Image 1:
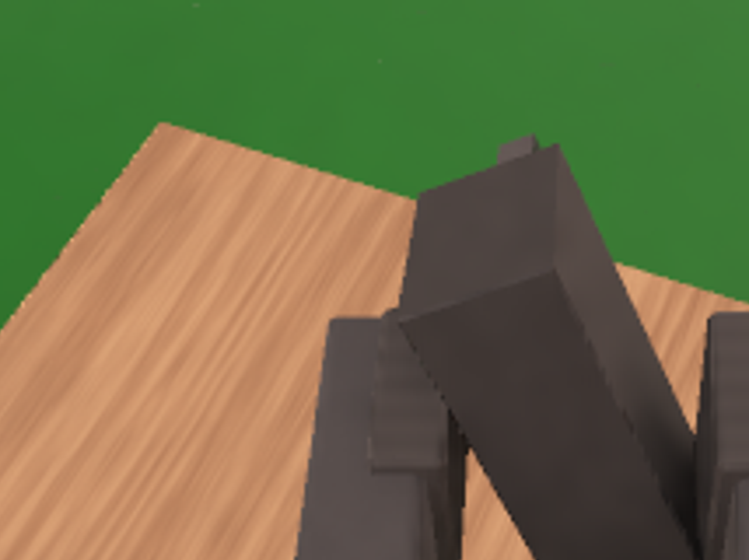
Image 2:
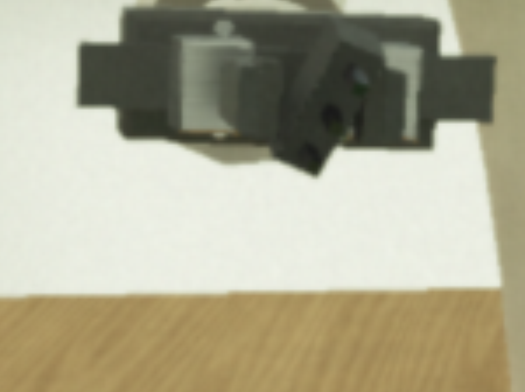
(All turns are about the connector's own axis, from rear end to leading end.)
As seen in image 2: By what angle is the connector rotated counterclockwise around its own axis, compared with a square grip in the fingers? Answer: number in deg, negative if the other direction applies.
-22.6
